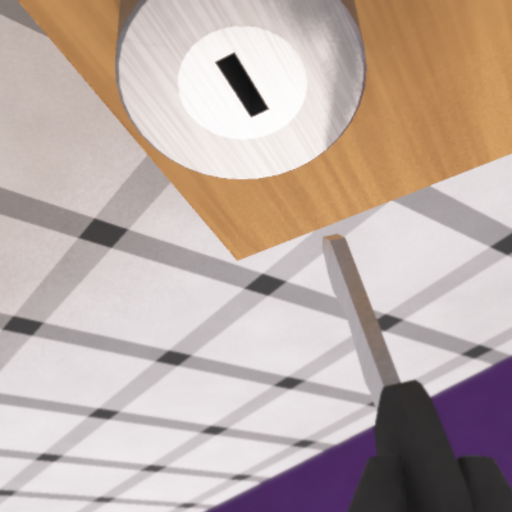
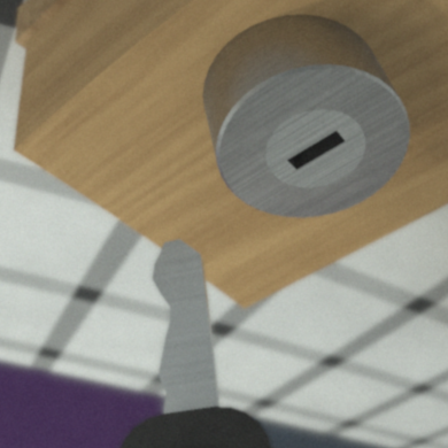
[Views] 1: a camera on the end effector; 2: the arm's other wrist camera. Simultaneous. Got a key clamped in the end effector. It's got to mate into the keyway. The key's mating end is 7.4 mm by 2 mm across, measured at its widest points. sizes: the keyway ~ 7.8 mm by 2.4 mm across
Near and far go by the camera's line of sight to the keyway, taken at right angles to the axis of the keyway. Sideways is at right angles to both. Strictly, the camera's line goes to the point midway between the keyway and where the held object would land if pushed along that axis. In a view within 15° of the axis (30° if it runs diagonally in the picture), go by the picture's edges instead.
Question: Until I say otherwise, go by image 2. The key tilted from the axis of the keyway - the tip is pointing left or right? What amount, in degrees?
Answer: right, 2°

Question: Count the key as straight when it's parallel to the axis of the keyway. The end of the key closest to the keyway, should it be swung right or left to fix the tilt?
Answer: It should be swung left.

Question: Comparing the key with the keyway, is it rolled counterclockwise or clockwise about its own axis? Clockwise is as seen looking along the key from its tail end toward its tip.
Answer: clockwise

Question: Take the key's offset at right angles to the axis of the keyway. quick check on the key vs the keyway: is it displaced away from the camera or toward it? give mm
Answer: away from the camera, 10.4 mm

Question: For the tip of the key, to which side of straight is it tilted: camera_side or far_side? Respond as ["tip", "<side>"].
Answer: ["tip", "camera_side"]
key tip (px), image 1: (329, 240)
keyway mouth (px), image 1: (243, 86)
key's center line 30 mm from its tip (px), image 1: (405, 445)
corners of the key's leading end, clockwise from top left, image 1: (322, 236), (337, 233), (336, 245), (322, 248)
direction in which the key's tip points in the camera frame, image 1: [-0.25, -0.84, 0.48]
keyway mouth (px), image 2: (316, 150)
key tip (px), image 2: (174, 244)
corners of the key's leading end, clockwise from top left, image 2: (164, 242), (179, 239), (183, 246), (168, 249)
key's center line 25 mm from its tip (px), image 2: (190, 414)
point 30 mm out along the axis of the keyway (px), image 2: (378, 347)
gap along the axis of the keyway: 2.0 mm
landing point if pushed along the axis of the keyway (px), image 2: (172, 234)
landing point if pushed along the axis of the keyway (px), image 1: (328, 229)
